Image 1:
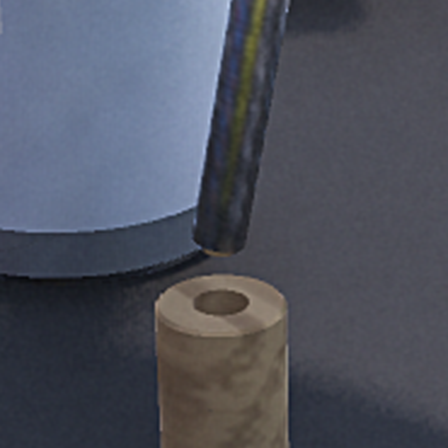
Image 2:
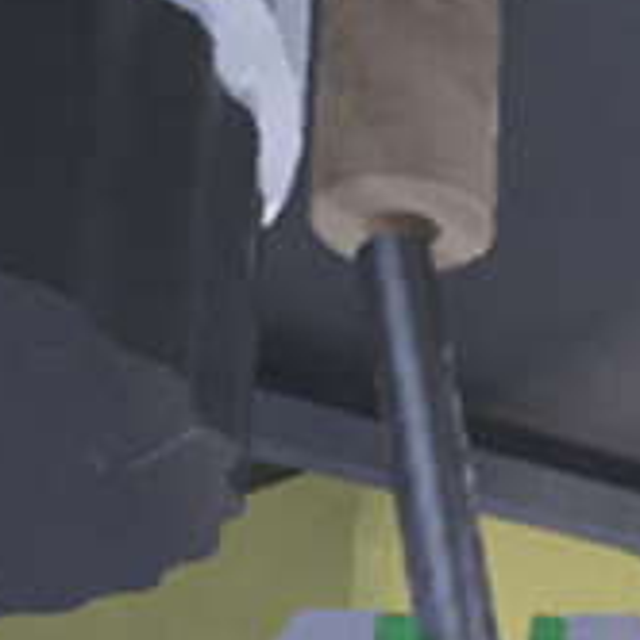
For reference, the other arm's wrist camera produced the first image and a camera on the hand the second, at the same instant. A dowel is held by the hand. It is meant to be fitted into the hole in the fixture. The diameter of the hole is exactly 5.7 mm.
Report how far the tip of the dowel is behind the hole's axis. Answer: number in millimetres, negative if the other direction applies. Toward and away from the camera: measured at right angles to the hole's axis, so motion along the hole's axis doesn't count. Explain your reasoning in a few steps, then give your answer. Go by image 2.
Image 2: leading end at [391, 240], hole at [402, 229]
Image 1: leading end at [216, 249], hole at [220, 302]
Let g be the gap along the axis, d the offset away from image 2's camera, and s the offset to the right in image 2
s ≈ -0.8 mm
In image 2 it looks 0.8 mm out along the axis: 0.87 g + 0.5 d = 0.8
In image 1 it looks 5.3 mm out along the axis: 0.89 g - 0.45 d - 0.05 s = 5.3
Solving: g = 3.6 mm, d = -4.6 mm
=> -4.6

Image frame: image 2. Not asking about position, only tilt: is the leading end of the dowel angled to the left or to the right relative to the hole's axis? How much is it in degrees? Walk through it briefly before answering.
Leading end at [391, 240]
20 mm back along its center line: [435, 503]
If it were straight, that would be at [379, 507]
The difference has a component of 55.8 px to the right
At about 15.23 px/mm, that's 55.8 / 15.23 = 3.7 mm
Its back end leans asin(3.7 / 20) = 11° that way, so its leading end points to the left
=> Left, 11 degrees
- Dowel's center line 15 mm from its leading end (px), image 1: [241, 108]
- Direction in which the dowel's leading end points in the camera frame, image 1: [-0.19, 0.83, 0.53]
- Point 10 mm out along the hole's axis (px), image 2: [397, 354]
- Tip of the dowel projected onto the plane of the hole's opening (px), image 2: [393, 195]
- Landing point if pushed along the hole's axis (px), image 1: [217, 281]
